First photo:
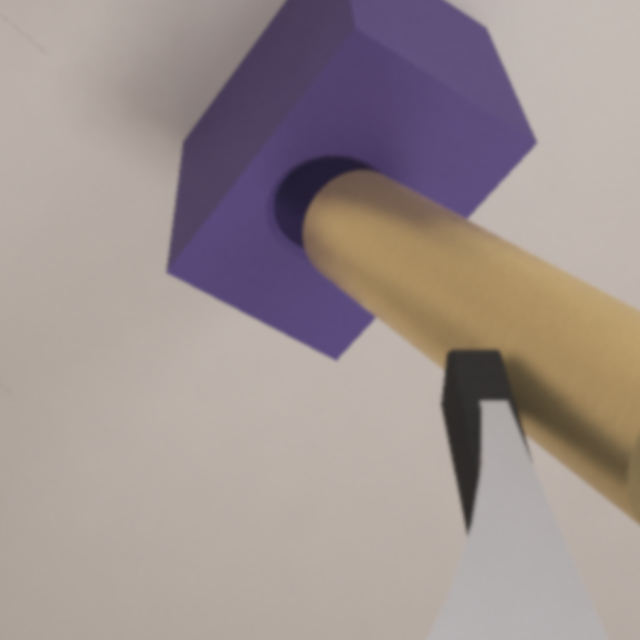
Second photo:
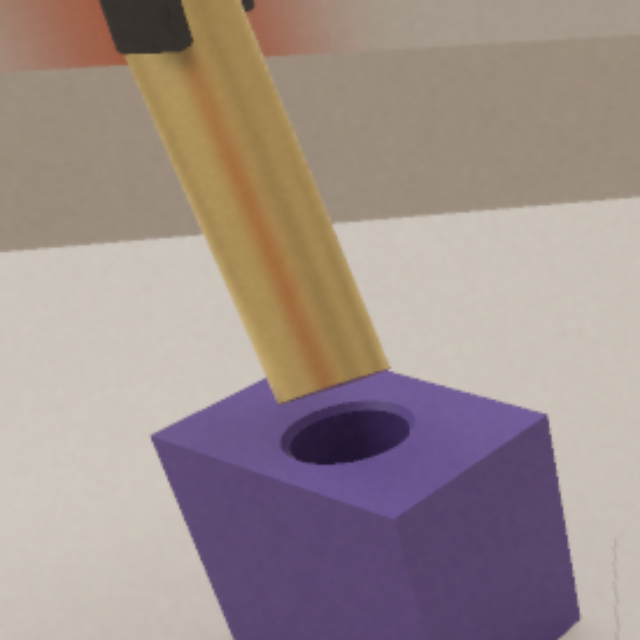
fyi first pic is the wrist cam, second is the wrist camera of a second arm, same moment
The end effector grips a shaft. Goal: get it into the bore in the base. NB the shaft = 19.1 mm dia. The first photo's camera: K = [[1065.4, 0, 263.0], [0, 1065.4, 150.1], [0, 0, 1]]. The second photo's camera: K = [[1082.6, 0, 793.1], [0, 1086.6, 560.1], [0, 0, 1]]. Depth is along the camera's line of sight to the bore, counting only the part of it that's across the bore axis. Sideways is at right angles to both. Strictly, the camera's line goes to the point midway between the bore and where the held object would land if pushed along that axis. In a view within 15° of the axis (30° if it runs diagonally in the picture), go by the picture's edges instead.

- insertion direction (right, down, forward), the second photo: [0.01, 0.81, 0.59]
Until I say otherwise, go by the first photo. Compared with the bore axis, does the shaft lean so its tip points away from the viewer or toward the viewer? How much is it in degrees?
13.2° away
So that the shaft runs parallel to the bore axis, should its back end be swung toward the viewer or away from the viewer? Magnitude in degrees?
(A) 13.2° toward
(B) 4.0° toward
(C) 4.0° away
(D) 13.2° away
D
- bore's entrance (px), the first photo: [331, 211]
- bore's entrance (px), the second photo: [349, 431]
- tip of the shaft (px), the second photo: [335, 386]
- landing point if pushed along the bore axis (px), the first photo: [353, 204]
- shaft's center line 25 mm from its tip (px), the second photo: [273, 240]
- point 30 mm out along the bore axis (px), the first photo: [342, 326]
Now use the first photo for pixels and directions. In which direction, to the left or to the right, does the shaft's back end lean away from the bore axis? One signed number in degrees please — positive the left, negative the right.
-23.8
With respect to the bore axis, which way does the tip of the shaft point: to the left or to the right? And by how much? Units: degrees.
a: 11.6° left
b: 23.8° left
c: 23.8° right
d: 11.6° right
b
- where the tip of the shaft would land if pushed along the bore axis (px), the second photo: [345, 421]
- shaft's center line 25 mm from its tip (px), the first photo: [435, 278]
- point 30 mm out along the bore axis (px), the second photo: [300, 260]
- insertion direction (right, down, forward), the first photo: [0.00, -0.51, 0.86]
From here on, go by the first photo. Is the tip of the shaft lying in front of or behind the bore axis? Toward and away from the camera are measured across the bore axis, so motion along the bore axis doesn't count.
in front
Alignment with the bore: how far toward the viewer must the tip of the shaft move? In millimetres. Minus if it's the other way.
-1
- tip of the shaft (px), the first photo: [356, 226]
